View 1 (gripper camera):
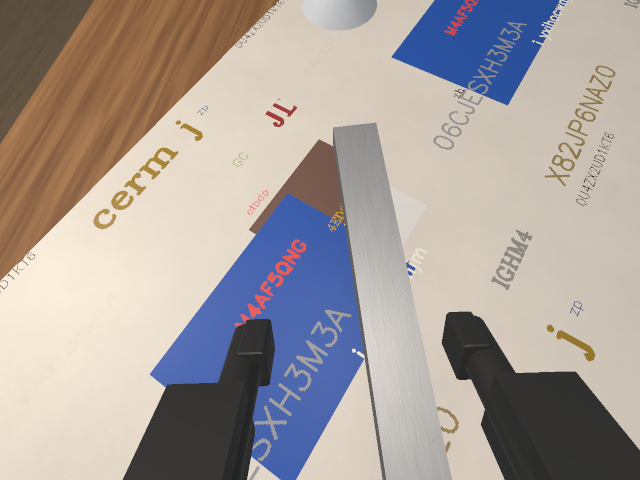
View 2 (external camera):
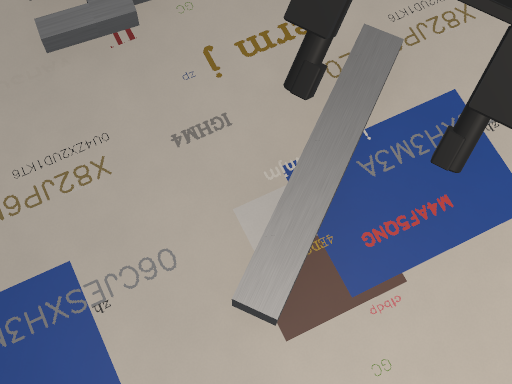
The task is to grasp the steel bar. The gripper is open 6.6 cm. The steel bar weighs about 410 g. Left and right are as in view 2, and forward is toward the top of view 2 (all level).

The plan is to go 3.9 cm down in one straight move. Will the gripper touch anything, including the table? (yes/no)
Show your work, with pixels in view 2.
Path of the gripper's tip: [369, 128] to [356, 161]
Height above the table: 2.0 cm to -1.9 cm
After 1.5 cm, a finger hits the table at [297, 102].
Answer: yes
